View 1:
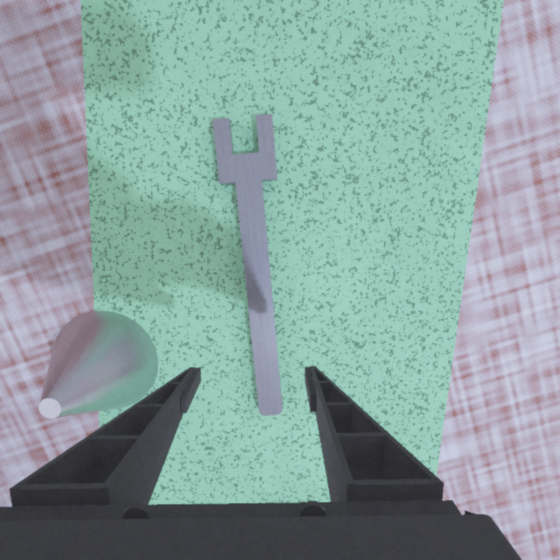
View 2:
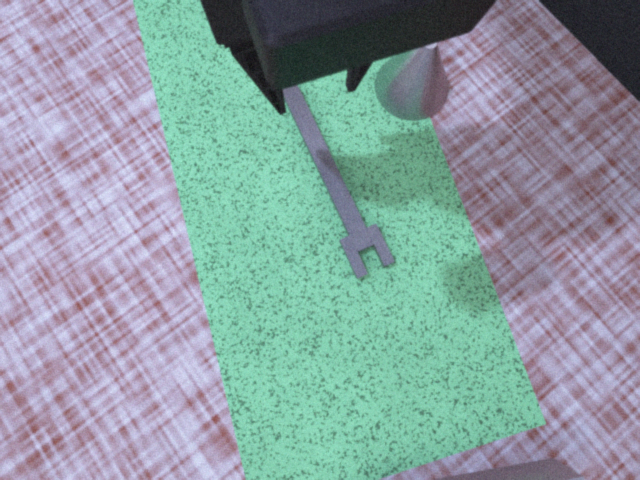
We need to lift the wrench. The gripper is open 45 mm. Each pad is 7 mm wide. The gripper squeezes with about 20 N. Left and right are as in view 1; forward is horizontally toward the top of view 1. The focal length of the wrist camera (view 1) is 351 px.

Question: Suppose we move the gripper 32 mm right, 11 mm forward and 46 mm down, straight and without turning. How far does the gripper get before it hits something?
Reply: All the way
